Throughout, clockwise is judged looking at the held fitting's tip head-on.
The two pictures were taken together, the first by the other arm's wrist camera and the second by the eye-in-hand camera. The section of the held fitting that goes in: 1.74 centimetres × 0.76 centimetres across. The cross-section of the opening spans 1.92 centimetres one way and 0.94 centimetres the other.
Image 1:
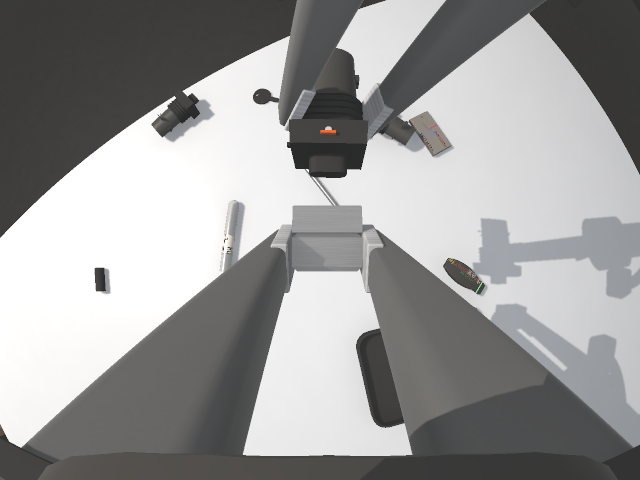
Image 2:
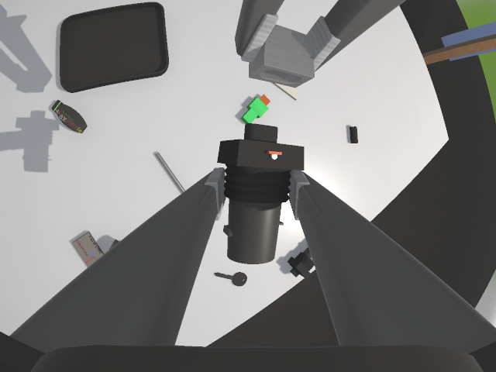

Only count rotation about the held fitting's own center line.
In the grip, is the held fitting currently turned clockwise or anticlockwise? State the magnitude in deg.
24.7° anticlockwise
